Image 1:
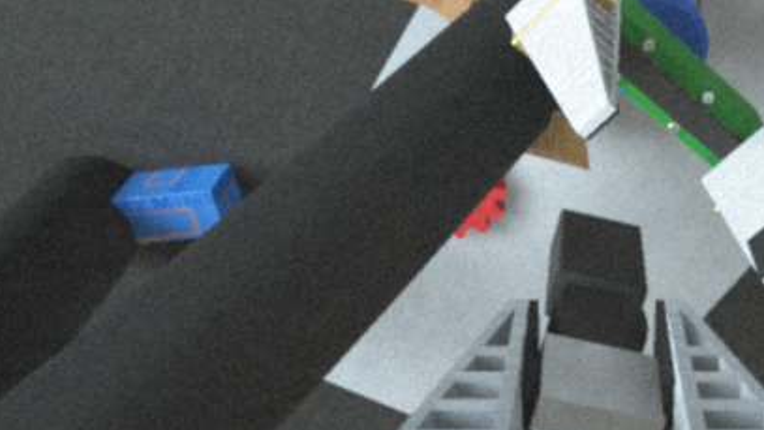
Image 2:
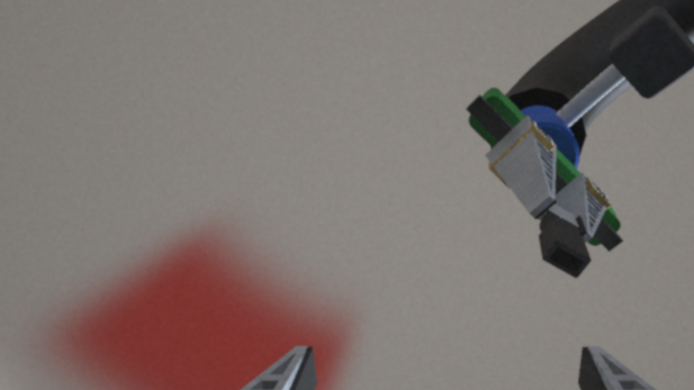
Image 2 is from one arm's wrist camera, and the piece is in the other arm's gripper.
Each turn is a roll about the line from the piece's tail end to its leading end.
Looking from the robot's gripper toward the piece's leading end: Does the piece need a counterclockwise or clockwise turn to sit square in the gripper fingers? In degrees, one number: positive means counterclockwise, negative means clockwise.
+15
